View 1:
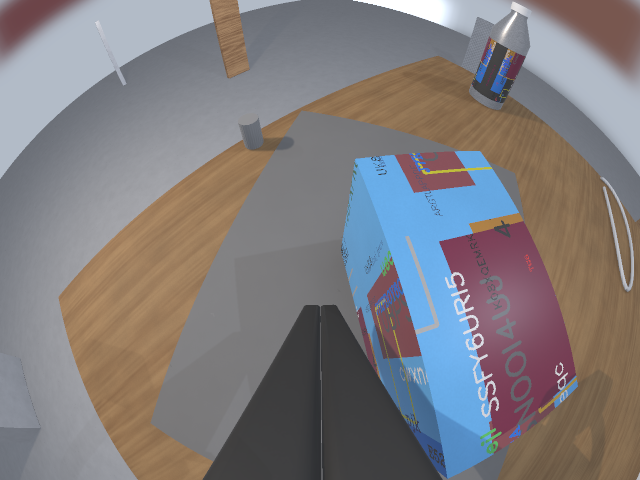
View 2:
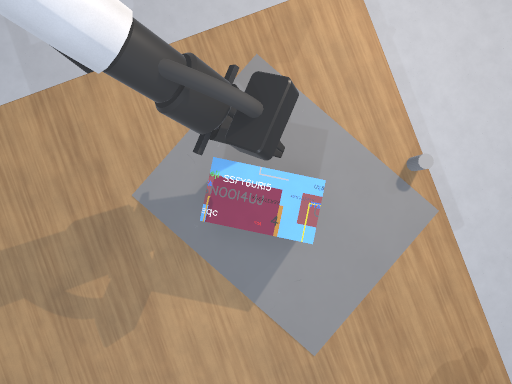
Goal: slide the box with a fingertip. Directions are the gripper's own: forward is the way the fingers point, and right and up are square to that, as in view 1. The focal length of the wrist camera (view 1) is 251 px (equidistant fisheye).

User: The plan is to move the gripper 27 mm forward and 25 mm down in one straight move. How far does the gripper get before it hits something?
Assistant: All the way

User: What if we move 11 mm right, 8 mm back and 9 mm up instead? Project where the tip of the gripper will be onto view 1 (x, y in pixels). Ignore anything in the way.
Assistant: [348, 305]

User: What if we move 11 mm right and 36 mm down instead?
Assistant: [342, 370]

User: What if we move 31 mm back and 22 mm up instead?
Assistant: [320, 308]

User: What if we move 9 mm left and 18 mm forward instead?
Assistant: [303, 295]
